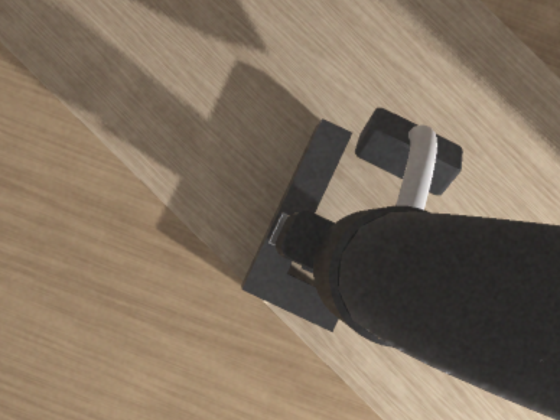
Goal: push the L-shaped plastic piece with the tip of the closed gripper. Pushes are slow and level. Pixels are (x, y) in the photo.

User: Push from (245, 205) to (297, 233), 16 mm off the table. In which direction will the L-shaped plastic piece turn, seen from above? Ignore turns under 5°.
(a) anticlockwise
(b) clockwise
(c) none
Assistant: c
